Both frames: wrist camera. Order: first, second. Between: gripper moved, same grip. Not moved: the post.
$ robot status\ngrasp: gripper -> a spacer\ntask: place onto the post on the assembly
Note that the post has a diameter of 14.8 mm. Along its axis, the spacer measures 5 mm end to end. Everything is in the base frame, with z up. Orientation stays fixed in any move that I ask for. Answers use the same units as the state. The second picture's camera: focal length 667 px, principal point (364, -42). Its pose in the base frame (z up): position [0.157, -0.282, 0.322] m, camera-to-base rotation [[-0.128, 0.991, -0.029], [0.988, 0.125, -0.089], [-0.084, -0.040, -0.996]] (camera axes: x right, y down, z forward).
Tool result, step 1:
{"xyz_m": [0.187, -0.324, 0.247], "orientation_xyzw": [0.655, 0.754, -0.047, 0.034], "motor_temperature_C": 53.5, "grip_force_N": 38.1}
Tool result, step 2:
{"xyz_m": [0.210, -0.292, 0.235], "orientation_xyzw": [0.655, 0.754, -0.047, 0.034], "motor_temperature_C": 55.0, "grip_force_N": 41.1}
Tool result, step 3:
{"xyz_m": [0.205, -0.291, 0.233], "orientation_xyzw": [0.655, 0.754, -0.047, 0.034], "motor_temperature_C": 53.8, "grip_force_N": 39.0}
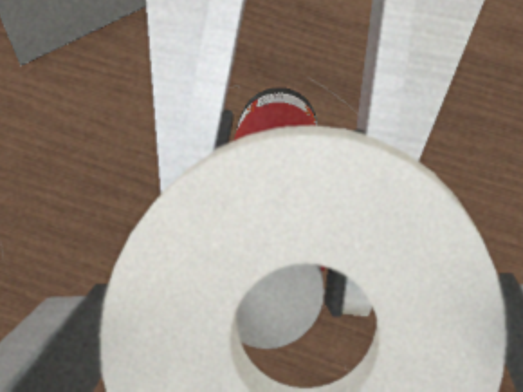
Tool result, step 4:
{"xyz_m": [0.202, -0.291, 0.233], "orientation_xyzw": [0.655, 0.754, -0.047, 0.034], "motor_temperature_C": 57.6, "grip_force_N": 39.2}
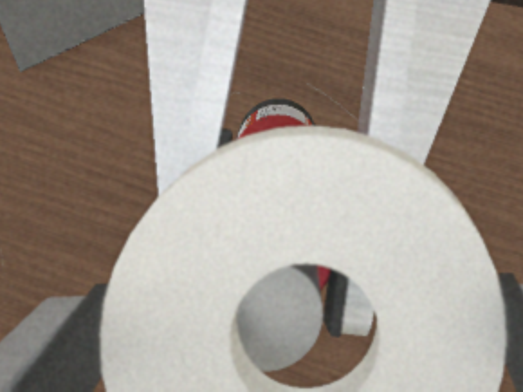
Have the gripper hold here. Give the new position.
[0.202, -0.291, 0.233]

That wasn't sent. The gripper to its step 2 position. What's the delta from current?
[0.008, -0.001, 0.002]

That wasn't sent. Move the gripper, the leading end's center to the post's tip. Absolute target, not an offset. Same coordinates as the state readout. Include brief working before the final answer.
Now at [0.202, -0.291, 0.233]
Move by [0.003, -0.006, -0.003]
x: 0.202 + 0.003 = 0.205
y: -0.291 - 0.006 = -0.297
z: 0.233 - 0.003 = 0.230
=> [0.205, -0.297, 0.230]
